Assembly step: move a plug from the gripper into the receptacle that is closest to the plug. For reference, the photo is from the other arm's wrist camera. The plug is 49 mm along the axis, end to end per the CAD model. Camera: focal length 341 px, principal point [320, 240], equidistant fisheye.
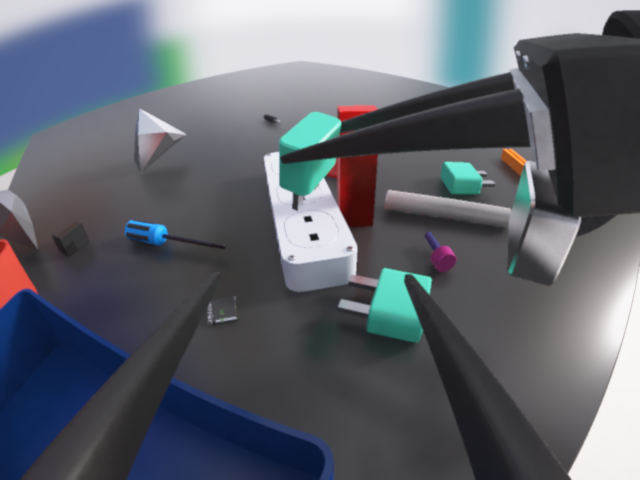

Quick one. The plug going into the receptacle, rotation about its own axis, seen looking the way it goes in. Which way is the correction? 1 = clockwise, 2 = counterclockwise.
2
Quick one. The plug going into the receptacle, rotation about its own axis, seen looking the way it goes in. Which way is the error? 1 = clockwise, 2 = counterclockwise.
1
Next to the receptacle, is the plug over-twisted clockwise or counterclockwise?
clockwise
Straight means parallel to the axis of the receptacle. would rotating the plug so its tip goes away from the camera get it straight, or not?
no
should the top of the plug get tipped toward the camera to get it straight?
no
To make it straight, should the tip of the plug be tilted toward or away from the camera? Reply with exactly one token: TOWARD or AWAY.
TOWARD
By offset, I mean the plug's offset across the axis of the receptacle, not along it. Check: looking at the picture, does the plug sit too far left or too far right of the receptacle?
Too far left
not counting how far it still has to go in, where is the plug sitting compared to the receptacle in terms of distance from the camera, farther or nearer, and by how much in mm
nearer, 5.4 mm
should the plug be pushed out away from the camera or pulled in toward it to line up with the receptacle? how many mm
pushed out away from the camera, 5.4 mm
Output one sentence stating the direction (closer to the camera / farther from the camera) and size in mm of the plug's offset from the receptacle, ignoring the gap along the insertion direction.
The plug is 5.4 mm closer to the camera.
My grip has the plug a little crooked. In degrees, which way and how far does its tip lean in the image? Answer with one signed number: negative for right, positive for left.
6°
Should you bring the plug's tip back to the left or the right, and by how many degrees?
The right, 6°
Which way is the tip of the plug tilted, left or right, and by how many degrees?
Left, 6 degrees
